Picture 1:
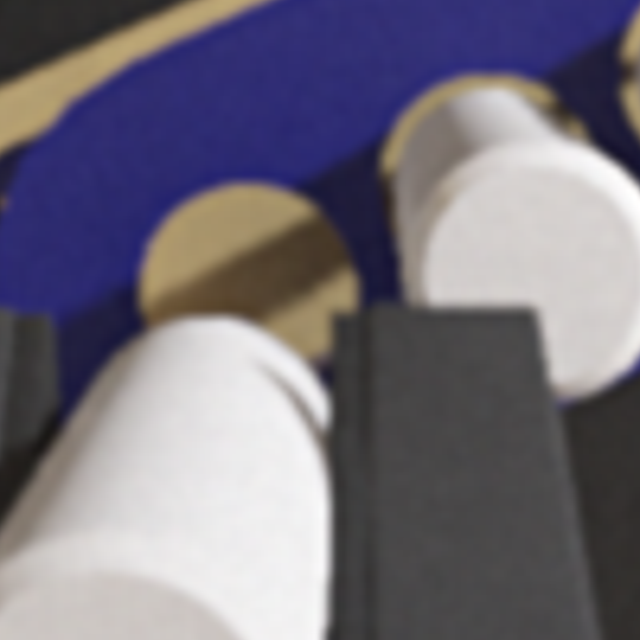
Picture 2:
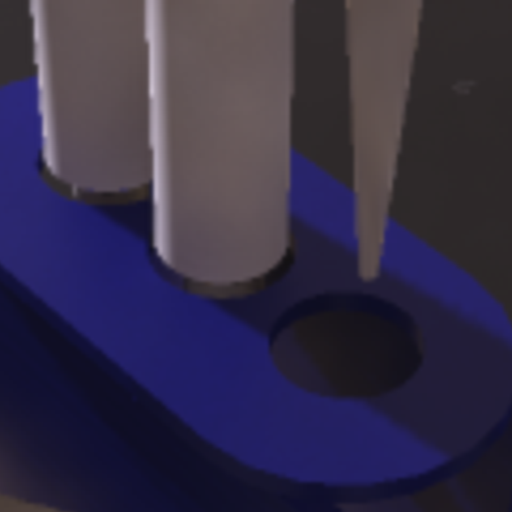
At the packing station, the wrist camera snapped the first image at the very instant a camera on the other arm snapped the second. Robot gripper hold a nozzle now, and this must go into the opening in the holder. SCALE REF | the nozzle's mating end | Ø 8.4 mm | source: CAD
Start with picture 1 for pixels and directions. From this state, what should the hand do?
It's lined up and straight, so push it straight in.
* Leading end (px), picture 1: (243, 333)
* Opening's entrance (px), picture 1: (247, 293)
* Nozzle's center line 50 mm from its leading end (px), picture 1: (201, 461)
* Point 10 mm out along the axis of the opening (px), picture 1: (241, 310)
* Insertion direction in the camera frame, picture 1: [0.00, -0.02, 1.00]
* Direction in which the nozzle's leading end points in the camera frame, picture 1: [0.00, -0.01, 1.00]
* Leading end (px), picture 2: (368, 273)
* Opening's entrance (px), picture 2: (346, 344)
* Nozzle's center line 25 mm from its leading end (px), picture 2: (381, 42)
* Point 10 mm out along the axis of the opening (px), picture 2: (351, 262)
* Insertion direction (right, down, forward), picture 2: [-0.07, 0.74, 0.67]
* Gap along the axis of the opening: 8.3 mm
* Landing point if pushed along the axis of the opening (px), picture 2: (364, 340)
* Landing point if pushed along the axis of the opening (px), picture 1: (248, 318)
